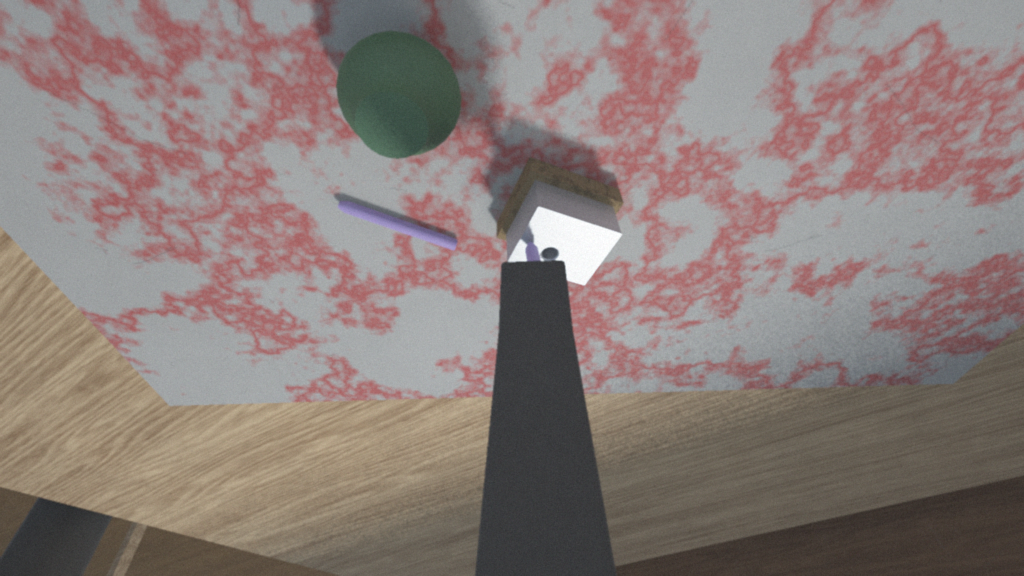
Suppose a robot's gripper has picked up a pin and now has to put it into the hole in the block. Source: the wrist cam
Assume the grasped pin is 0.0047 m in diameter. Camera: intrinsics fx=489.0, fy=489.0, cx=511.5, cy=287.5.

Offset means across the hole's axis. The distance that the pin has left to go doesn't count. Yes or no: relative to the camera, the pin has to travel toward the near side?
No

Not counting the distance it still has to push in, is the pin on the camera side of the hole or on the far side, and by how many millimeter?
On the camera side, 5.5 mm.

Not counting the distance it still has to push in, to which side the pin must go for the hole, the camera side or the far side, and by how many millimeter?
To the far side, 5.5 mm.

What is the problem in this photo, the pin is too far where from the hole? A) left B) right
A

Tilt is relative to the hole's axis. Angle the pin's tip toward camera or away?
toward

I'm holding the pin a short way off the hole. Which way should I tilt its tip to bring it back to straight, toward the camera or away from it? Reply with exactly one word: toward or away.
toward
